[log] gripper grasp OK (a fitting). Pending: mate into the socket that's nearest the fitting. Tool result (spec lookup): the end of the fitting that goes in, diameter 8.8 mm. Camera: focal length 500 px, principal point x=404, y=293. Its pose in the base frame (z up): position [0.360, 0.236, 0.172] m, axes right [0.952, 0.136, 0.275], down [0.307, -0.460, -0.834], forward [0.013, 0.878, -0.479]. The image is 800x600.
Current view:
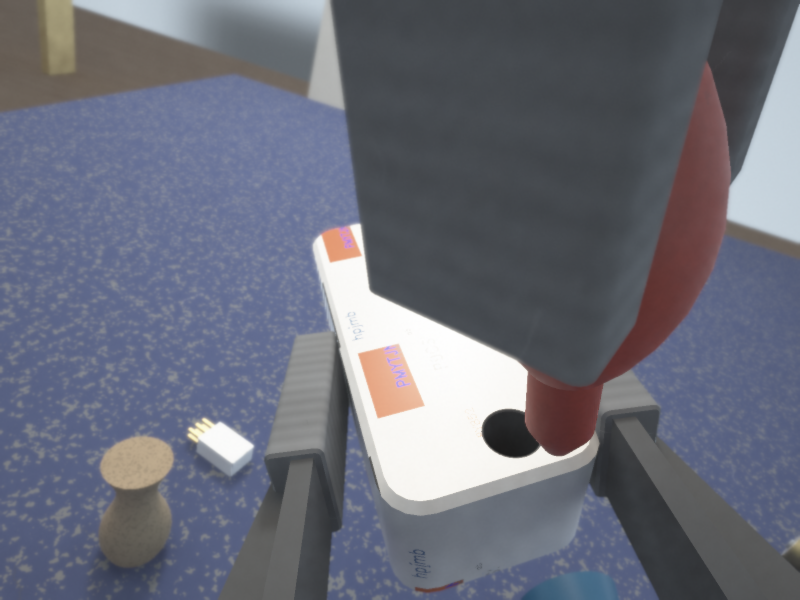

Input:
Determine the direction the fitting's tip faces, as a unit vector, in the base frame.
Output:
[0.35, 0.16, -0.92]
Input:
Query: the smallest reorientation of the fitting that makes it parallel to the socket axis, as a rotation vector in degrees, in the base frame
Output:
[0, 2, 0]
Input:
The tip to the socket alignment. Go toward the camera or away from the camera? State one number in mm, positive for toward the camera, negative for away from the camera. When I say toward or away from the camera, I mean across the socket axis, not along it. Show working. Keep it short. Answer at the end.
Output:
Tip at x=556, y=444, socket at x=511, y=432
Gap along the axis ≈ 8.4 mm
Pushed straight in, it lands at x=550, y=479
Its miss has a component of 38.6 px toward the camera
Scale that way ≈ 5.43 px/mm
Offset = 38.6 / 5.43 = 7.1 mm
Answer: -7.1
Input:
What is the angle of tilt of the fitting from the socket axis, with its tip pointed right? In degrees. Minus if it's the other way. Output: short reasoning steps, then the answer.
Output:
Tip at x=556, y=444
10 mm back along its center line: x=562, y=394
If it were straight, that would be at x=565, y=394
The difference has a component of 3.0 px left
At about 8.47 px/mm, that's 3.0 / 8.47 = 0.4 mm
Its rear end leans asin(0.4 / 10) = 2° that way, so its tip points right
Answer: 2
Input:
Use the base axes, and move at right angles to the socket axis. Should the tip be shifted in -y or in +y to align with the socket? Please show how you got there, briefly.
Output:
Move right ≈ -6.5 mm, along [0.94, -0.18, 0.29]
Move away from the camera ≈ 7.1 mm, along [0.12, 0.97, 0.21]
y: -6.5 × -0.18 + 7.1 × 0.97 = 8.1 mm
Answer: +y
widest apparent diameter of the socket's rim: 58 px
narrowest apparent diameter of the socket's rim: 45 px
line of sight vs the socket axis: 38 degrees
